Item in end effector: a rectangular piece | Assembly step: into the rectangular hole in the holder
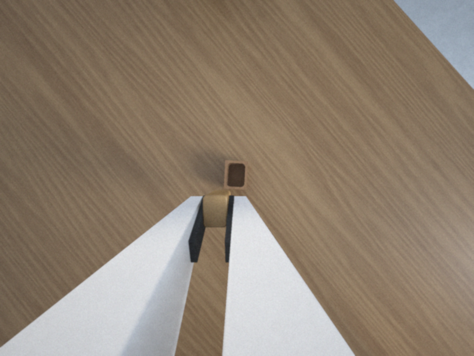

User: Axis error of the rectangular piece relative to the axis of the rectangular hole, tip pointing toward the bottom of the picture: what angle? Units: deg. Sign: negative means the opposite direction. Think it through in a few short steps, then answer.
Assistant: Tip at (221, 201)
30 mm back along its center line: (215, 210)
If it were straight, that would be at (213, 208)
The difference has a component of 2.0 px toward the bottom of the picture
At about 2.45 px/mm, that's 2.0 / 2.45 = 0.8 mm
Its back end leans asin(0.8 / 30) = 2° that way, so its tip points toward the top of the picture
Answer: -2
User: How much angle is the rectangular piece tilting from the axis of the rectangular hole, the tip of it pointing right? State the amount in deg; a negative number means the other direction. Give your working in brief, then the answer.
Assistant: Tip at (221, 201)
30 mm back along its center line: (215, 210)
If it were straight, that would be at (213, 208)
The difference has a component of 1.6 px right
At about 2.44 px/mm, that's 1.6 / 2.44 = 0.7 mm
Its back end leans asin(0.7 / 30) = 1° that way, so its tip points left
Answer: -1
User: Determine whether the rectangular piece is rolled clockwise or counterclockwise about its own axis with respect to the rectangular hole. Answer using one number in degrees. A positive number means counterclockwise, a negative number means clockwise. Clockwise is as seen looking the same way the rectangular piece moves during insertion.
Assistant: +3
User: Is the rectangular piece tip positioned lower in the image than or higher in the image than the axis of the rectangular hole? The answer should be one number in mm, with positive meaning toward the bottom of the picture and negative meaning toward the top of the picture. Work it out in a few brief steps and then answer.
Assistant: Tip at (221, 201), rectangular hole at (235, 174)
Gap along the axis ≈ 9.9 mm
Pushed straight in, it lands at (223, 200)
Its miss has a component of 25.4 px toward the bottom of the picture
Scale that way ≈ 1.7 px/mm
Offset = 25.4 / 1.7 = 14.9 mm
Answer: +14.9
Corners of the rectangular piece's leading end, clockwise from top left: (213, 190), (229, 190), (229, 212), (213, 212)
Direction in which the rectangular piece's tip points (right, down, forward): [0.00, -0.02, 1.00]
